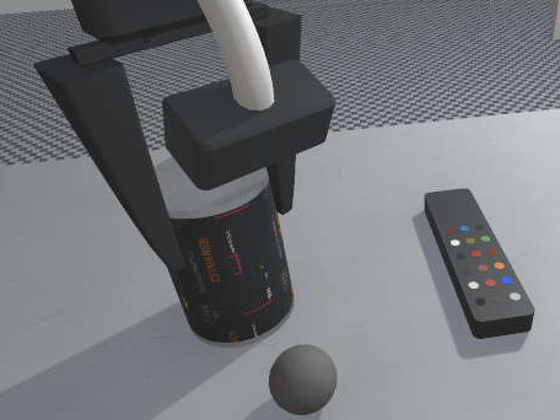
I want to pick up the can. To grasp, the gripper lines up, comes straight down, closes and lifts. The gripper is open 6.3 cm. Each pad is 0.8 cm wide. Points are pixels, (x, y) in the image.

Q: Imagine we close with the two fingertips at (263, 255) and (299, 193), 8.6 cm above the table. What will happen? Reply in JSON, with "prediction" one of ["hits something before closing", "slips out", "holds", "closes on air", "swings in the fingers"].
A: {"prediction": "closes on air"}
